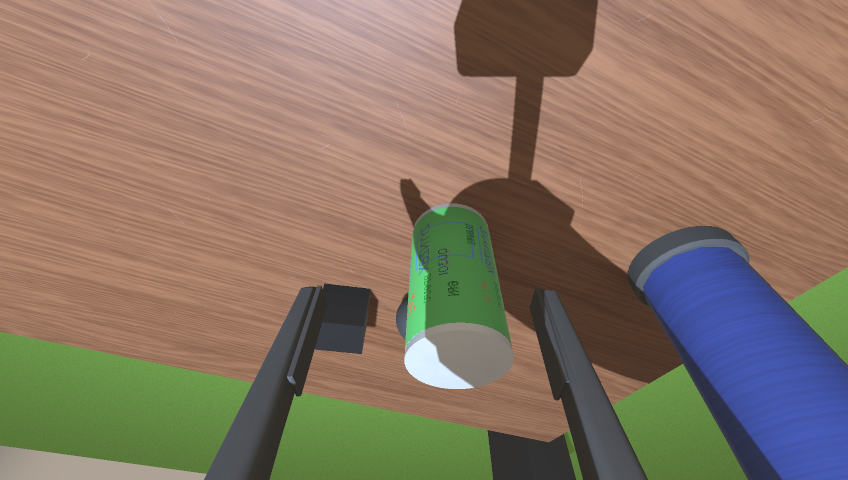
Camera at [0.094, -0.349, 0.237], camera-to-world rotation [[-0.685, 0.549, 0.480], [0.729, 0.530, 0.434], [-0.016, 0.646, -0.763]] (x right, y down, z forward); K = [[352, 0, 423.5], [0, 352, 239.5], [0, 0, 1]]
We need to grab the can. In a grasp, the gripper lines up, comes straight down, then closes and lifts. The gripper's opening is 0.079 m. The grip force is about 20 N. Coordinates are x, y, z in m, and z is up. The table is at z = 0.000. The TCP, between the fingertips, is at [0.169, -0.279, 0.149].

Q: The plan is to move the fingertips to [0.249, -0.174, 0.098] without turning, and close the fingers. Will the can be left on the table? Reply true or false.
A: true

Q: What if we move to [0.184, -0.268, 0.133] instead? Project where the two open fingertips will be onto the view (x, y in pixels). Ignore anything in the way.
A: [334, 296] and [509, 298]

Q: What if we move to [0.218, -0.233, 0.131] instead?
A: [353, 351] and [498, 353]

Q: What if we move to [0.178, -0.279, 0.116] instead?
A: [330, 250] and [500, 252]
